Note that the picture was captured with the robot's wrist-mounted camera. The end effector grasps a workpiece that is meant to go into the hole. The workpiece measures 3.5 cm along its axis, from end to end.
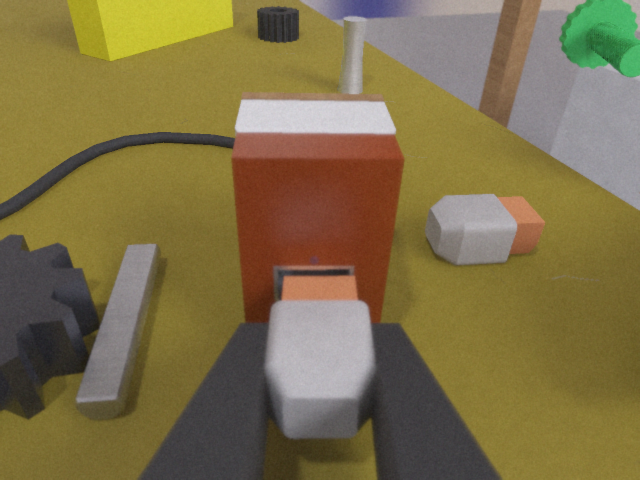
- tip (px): (319, 300)
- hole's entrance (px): (313, 292)
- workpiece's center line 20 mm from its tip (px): (319, 359)
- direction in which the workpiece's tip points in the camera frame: [-0.01, -0.52, 0.86]
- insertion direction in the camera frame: [-0.05, -0.59, 0.81]
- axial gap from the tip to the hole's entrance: 0.001 m
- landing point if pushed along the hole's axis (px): (319, 297)
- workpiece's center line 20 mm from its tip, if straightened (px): (323, 365)
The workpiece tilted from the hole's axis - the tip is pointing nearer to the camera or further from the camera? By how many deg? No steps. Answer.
5° further
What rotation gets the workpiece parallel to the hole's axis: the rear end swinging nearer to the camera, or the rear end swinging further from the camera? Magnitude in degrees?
5° further
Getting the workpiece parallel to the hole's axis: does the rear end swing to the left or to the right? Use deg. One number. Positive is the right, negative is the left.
2
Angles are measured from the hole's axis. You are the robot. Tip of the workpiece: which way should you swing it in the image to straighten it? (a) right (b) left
b
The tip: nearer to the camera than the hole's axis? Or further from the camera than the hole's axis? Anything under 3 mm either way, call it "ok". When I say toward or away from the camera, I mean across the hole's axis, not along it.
ok
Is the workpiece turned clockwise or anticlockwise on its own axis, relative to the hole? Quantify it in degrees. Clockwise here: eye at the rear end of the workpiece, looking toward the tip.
2° anticlockwise
